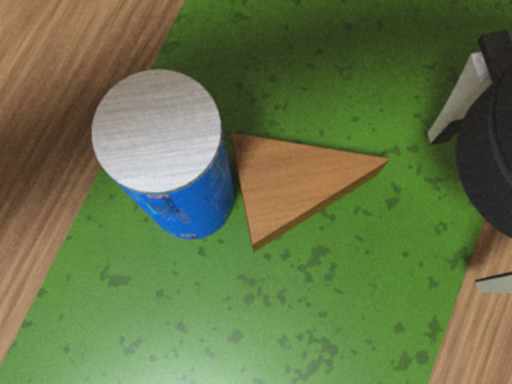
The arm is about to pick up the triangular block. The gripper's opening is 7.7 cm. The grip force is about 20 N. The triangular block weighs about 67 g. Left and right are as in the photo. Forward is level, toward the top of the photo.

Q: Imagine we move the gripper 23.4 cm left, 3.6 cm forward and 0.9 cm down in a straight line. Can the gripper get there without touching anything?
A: No
